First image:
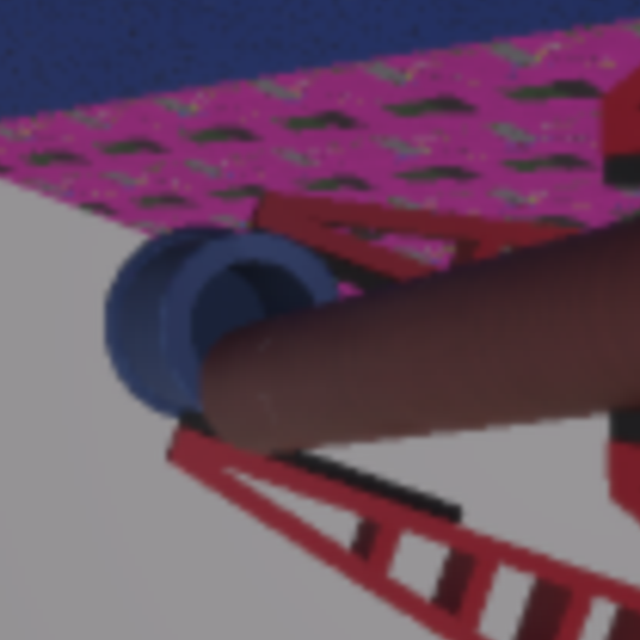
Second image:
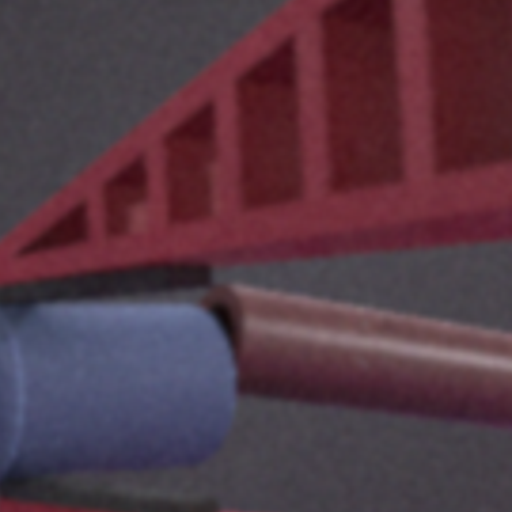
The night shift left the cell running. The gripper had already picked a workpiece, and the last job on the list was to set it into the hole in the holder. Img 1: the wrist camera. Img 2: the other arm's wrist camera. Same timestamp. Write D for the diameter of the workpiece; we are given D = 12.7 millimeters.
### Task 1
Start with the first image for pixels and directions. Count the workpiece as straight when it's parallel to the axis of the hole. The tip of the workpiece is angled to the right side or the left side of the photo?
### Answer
It is angled to the left side.
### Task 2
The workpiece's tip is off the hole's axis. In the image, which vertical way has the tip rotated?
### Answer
Down
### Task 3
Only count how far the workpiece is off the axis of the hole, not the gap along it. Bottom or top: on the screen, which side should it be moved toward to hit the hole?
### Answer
top
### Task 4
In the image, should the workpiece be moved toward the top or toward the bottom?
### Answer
Top
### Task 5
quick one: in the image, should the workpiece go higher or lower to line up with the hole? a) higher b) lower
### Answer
a
